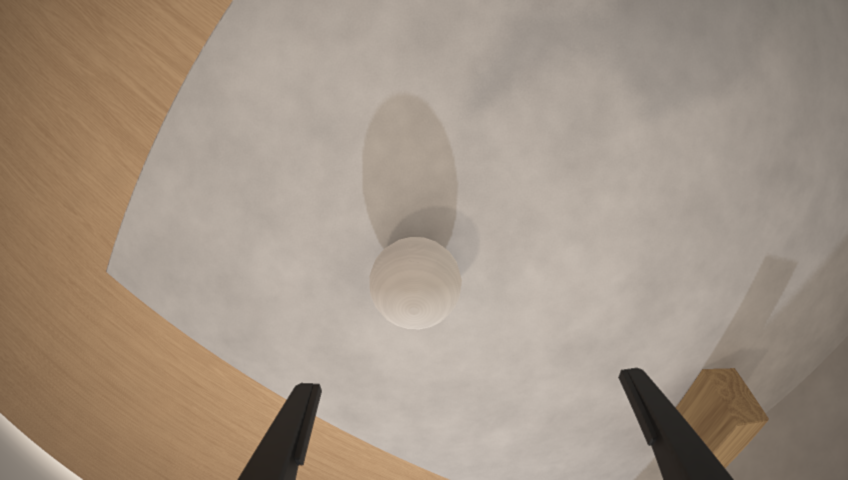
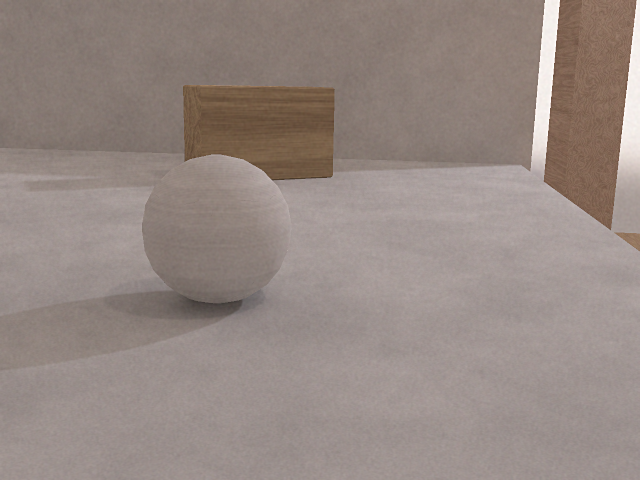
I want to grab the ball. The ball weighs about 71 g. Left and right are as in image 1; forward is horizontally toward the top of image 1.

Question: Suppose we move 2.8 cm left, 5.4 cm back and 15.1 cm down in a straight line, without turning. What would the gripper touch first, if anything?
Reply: Nothing
